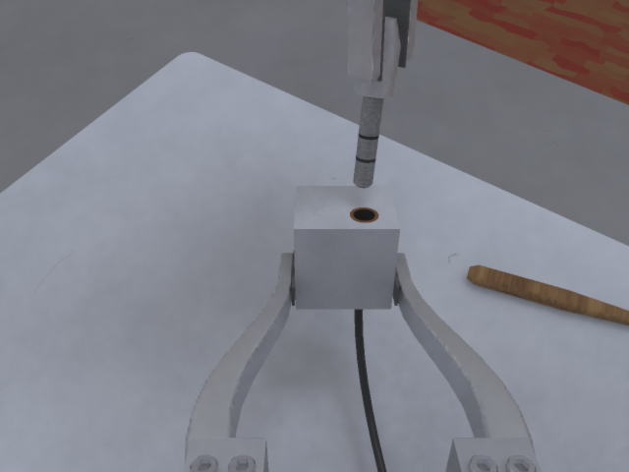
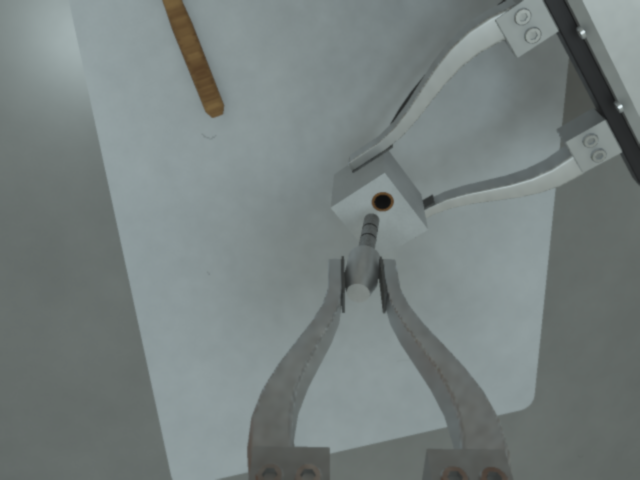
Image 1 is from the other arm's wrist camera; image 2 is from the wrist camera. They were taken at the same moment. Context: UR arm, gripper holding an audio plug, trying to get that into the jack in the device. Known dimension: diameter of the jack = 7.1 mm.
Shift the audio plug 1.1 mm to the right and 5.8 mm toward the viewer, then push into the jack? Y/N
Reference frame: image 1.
No. Tilt the audio plug's tail end 3° to the left and 5° toward the viewer, pivoting on its leading end. Then make that move, and push it straight in.
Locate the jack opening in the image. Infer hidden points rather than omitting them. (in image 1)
(364, 215)
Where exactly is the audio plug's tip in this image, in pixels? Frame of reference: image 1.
(362, 185)
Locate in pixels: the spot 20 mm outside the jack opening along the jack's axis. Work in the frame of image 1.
(367, 158)
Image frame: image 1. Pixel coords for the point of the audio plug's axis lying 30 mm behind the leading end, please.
(373, 92)
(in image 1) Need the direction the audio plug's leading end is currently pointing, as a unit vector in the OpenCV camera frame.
[-0.06, 0.86, 0.50]
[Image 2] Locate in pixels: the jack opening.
(382, 201)
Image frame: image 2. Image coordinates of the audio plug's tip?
(371, 218)
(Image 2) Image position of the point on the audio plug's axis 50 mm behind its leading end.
(358, 292)
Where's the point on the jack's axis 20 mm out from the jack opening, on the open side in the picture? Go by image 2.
(384, 226)
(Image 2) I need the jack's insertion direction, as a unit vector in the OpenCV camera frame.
[0.07, -0.53, 0.84]
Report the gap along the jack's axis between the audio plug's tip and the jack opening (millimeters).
7.7 mm
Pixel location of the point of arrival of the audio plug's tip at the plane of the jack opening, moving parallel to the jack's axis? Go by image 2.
(371, 209)
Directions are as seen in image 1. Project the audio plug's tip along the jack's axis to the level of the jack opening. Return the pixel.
(361, 205)
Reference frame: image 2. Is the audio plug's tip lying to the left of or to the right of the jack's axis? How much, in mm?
left, 4.8 mm
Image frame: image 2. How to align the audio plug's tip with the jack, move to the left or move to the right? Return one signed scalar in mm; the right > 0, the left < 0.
4.8
